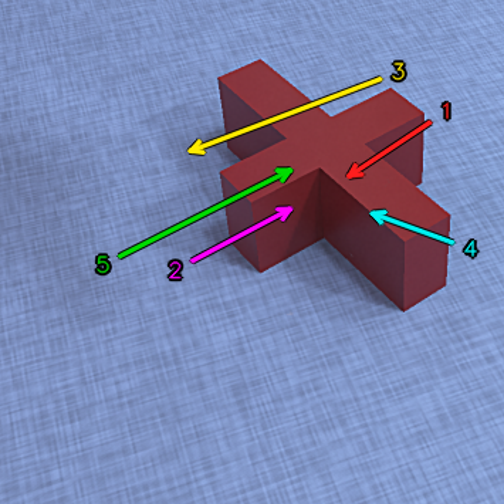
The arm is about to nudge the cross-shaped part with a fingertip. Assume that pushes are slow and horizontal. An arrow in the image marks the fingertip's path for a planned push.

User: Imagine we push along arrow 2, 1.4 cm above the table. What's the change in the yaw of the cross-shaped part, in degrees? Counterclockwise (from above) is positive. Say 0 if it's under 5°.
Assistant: 0
